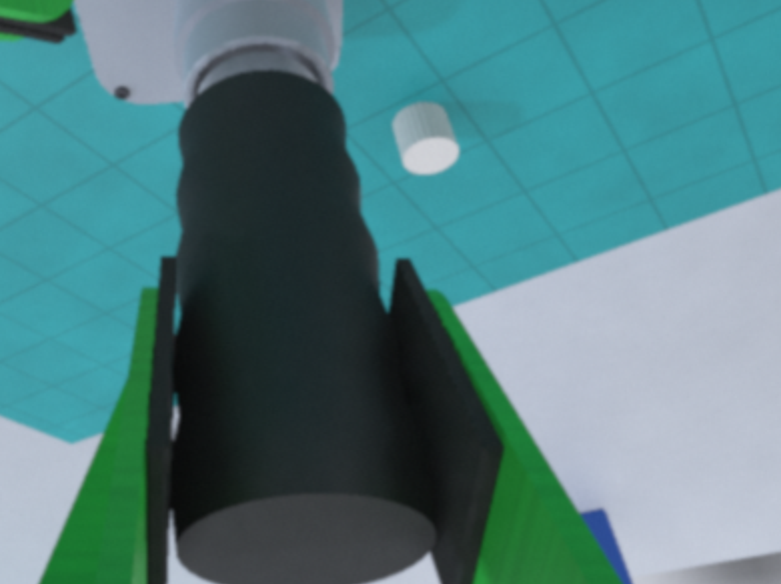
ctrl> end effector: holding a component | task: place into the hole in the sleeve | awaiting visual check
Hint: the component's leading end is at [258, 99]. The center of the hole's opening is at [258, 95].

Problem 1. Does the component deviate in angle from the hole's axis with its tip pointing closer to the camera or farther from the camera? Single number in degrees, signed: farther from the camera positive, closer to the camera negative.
5
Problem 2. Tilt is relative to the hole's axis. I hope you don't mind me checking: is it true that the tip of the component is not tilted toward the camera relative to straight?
Yes
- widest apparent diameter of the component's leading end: 118 px
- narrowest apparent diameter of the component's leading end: 91 px
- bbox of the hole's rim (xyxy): [193, 46, 322, 139]
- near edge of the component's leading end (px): [253, 52]
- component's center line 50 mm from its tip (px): [281, 324]
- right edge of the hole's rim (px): [323, 89]
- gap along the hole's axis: 1.1 mm
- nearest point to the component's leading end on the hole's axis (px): [258, 100]
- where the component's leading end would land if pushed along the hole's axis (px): [257, 95]
